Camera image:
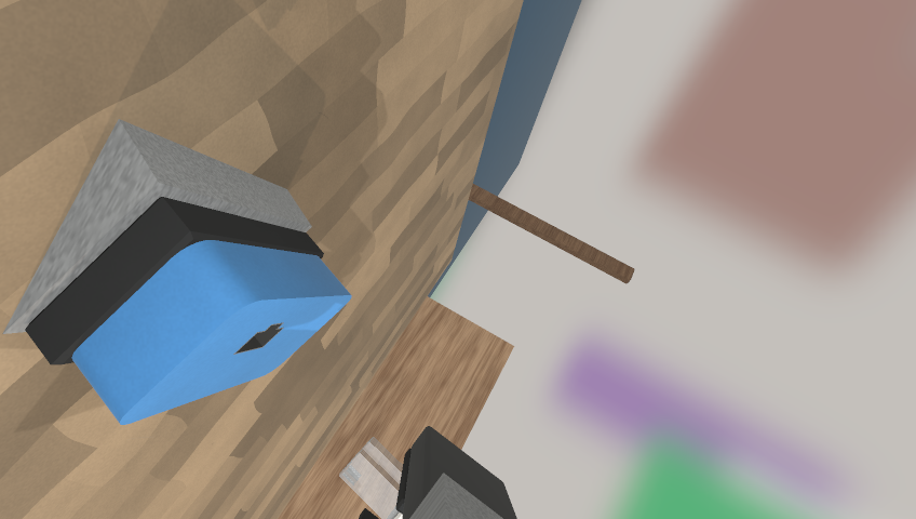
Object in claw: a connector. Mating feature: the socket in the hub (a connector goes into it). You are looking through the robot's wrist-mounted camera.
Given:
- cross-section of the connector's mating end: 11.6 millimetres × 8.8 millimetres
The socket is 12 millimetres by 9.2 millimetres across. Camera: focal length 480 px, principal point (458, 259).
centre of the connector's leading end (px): (355, 456)
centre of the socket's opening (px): (260, 340)
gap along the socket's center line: 36 mm
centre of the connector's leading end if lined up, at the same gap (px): (354, 457)
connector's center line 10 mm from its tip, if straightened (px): (382, 491)
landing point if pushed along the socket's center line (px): (260, 339)
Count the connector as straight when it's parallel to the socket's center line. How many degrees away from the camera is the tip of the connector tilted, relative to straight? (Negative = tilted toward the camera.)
3°
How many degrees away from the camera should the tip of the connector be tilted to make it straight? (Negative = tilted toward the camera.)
-3°
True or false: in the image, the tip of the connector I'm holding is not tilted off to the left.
False
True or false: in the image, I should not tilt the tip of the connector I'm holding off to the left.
True
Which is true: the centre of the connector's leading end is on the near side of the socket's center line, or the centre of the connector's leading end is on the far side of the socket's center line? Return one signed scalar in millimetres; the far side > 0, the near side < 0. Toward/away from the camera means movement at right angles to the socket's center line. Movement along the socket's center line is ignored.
0
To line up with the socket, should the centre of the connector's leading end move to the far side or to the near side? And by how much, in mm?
0 mm
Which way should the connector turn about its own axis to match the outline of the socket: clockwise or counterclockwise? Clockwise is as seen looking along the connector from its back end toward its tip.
counterclockwise
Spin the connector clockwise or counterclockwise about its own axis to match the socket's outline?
counterclockwise
